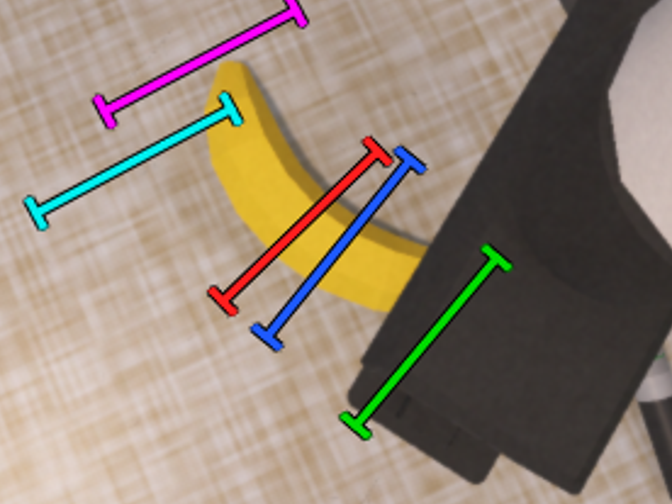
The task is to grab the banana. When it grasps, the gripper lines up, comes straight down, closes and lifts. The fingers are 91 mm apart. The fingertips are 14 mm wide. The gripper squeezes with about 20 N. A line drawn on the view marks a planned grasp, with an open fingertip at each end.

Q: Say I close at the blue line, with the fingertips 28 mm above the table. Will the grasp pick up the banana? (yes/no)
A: no
